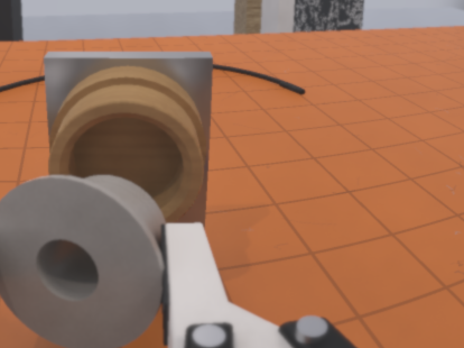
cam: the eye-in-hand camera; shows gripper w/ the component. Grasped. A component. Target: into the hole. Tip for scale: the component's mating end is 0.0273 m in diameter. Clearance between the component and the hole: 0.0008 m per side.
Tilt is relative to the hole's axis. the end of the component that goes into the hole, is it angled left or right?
right
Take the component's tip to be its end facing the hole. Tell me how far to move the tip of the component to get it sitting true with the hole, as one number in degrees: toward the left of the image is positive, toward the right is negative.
18.7°
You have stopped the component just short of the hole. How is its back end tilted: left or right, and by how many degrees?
Left, 18.7°
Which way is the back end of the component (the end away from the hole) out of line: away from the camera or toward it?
Toward it
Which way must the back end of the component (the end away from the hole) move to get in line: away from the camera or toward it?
Away from the camera
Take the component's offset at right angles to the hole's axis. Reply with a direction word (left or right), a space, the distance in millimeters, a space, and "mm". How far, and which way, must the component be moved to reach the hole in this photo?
right 2 mm
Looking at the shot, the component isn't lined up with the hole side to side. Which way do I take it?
Right
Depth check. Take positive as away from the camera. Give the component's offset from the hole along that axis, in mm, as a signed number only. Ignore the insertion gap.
+7
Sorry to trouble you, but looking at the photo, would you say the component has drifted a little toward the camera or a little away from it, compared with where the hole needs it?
away
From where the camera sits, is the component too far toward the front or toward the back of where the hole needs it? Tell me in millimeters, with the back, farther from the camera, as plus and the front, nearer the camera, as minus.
+7 mm
